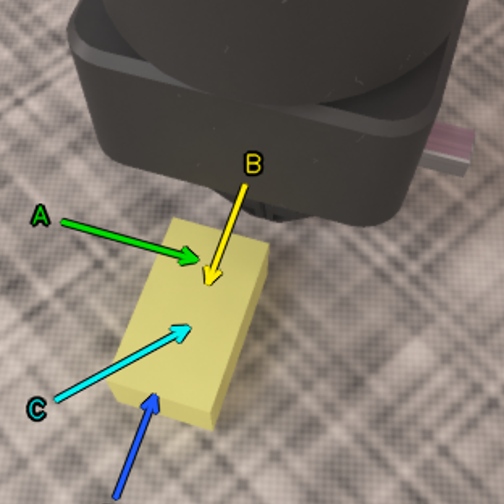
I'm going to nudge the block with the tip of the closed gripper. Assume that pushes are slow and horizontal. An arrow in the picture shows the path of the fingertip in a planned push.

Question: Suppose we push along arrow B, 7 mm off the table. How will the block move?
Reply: It slides along with almost no turn.
